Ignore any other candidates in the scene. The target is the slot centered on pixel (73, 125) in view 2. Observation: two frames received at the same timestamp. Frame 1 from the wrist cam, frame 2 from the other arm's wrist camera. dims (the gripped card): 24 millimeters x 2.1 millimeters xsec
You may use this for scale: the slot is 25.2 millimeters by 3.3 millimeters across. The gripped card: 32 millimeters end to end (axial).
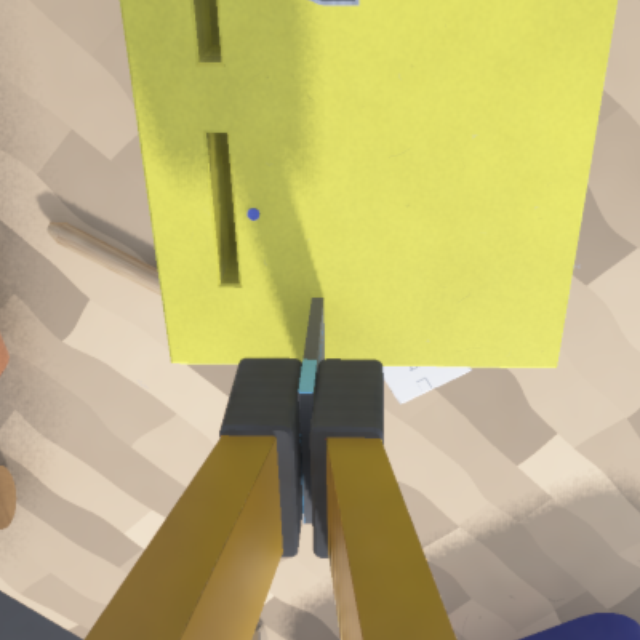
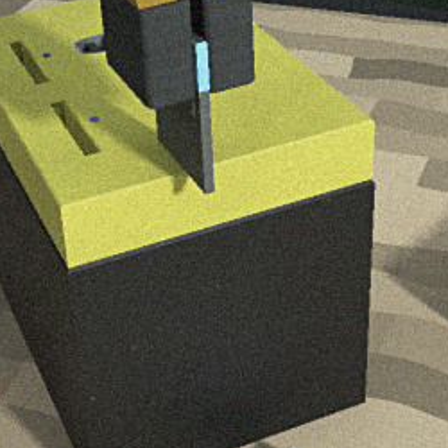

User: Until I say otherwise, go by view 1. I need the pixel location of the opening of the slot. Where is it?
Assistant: [223, 213]
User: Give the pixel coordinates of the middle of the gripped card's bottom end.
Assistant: [319, 359]
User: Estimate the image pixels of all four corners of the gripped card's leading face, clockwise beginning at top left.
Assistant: [311, 297], [324, 297], [326, 415], [314, 415]
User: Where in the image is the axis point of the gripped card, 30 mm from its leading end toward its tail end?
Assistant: [308, 454]
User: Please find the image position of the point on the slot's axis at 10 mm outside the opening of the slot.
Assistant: [214, 237]
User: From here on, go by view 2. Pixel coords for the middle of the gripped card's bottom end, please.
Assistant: [185, 165]
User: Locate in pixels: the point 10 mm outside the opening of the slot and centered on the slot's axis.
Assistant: [68, 85]
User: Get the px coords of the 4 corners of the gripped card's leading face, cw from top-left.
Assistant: [157, 140], [166, 137], [215, 192], [205, 195]
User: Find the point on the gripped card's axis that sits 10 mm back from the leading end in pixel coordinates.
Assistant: [182, 122]
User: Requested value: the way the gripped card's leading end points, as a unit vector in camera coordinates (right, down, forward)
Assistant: [0.09, 0.88, 0.46]
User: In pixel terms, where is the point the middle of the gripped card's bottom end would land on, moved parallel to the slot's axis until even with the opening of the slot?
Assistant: [185, 167]
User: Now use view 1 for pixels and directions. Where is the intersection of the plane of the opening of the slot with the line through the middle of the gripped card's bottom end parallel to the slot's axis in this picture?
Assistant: [319, 357]
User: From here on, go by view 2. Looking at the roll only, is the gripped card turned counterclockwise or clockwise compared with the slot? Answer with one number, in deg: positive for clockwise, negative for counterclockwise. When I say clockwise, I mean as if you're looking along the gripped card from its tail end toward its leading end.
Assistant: 0
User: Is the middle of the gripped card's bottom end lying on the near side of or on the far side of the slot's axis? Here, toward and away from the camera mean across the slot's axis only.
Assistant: near side
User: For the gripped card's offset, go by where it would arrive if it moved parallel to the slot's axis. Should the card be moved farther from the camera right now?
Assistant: Yes
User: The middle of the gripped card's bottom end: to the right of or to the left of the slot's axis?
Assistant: right
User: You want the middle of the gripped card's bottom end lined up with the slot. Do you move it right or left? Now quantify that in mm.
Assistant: left, 23 mm
